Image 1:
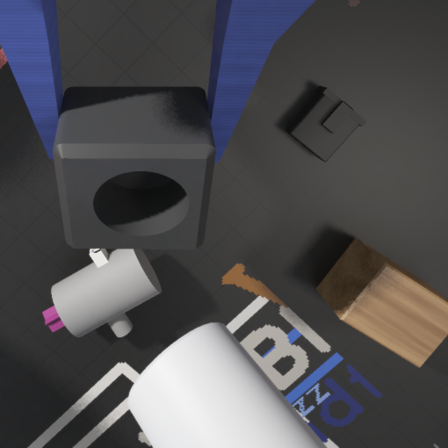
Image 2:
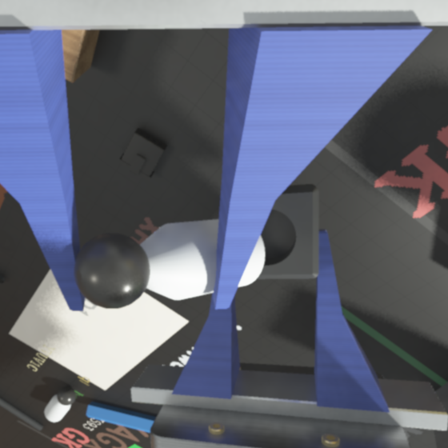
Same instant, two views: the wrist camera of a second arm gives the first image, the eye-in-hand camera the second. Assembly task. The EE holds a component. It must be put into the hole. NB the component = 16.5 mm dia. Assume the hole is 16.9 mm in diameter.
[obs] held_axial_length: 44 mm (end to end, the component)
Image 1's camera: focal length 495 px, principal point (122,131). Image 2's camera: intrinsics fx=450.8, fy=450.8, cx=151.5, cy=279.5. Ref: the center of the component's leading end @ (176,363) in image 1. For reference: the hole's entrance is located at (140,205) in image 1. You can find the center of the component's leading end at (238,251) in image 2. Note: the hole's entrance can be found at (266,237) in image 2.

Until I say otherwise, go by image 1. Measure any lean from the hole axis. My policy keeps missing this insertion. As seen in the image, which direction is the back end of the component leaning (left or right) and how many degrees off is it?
Right, 34 degrees

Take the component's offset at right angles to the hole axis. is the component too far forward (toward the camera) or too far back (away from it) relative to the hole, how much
too far back, 0.9 mm

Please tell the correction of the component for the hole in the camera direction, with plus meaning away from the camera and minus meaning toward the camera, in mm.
-0.9 mm
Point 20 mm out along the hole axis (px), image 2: (261,248)
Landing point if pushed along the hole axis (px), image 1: (167,208)
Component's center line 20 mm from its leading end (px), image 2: (175,261)
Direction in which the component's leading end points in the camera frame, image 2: [0.79, -0.14, 0.59]
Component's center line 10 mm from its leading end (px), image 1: (227,433)

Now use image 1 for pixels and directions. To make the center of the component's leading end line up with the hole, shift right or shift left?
Left
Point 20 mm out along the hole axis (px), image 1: (141,309)
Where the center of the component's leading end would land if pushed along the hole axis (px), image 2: (250,236)
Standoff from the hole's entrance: 27.5 mm

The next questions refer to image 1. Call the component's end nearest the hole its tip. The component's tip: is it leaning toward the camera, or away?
toward

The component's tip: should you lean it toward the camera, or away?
away
